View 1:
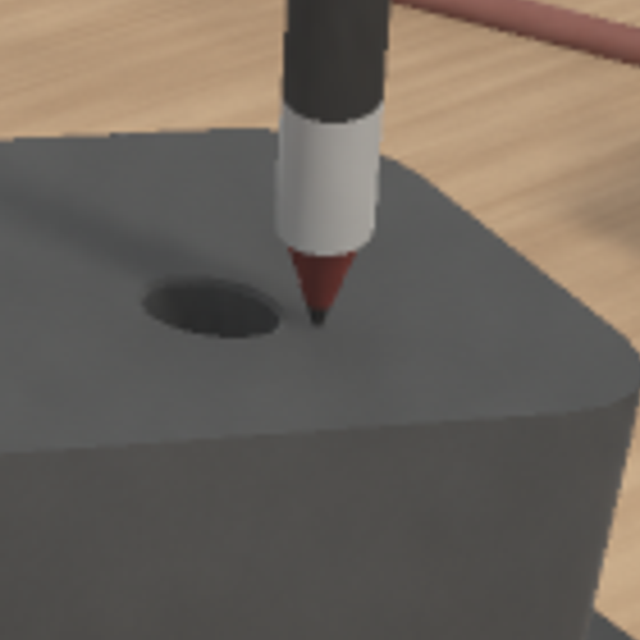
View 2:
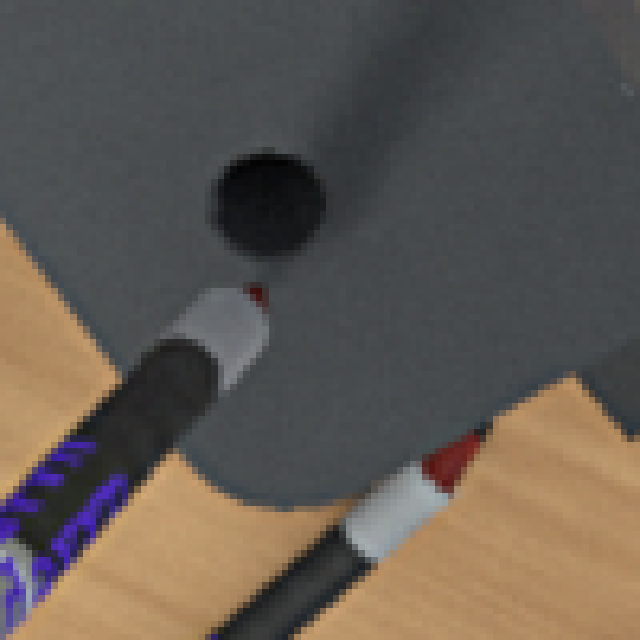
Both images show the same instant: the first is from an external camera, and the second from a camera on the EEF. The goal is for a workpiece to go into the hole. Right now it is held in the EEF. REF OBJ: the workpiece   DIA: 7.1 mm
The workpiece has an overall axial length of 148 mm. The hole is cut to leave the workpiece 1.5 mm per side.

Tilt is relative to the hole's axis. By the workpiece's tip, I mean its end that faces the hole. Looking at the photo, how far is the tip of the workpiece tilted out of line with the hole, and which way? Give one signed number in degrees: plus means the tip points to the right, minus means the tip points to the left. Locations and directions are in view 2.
18°

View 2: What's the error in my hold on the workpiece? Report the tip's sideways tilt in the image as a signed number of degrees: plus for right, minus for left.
18°

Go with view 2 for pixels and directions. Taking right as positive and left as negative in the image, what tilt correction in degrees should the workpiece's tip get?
-18°

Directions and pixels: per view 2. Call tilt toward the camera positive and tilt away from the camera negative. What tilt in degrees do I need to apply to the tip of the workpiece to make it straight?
+4°

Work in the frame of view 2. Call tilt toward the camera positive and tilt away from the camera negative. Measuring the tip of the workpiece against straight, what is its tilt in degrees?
-4°

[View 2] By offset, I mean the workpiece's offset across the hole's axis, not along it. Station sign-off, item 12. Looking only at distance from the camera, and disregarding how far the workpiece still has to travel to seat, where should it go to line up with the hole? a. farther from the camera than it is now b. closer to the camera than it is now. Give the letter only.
b
